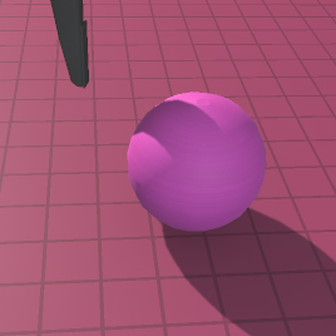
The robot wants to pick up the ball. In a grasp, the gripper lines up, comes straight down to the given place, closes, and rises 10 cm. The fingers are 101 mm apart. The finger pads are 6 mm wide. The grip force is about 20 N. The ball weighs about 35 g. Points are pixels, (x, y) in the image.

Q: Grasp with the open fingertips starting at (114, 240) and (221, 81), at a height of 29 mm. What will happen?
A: It's held firmly, and lifts cleanly.
